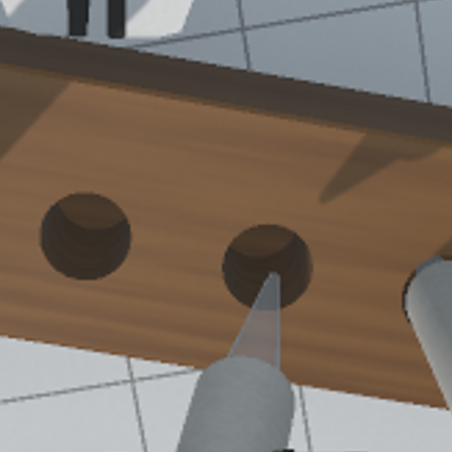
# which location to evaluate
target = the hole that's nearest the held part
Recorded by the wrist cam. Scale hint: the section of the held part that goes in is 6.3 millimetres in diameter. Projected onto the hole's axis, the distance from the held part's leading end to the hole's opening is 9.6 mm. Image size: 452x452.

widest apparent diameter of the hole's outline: 91 px
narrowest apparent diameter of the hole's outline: 86 px
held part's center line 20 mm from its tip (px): (248, 383)
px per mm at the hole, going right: 9.0
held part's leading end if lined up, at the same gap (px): (272, 293)
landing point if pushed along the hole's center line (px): (269, 253)
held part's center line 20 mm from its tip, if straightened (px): (286, 341)
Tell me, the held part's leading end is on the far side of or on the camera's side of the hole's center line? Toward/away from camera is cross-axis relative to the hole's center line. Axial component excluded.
camera's side
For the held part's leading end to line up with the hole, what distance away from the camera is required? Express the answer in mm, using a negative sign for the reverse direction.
1.6
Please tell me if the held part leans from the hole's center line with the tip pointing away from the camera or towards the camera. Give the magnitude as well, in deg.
11° towards
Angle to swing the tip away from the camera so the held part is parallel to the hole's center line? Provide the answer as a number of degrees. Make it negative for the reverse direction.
11
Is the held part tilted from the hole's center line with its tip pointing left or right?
right
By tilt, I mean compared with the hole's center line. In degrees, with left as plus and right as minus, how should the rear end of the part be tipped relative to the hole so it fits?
-12°
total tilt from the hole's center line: 16°
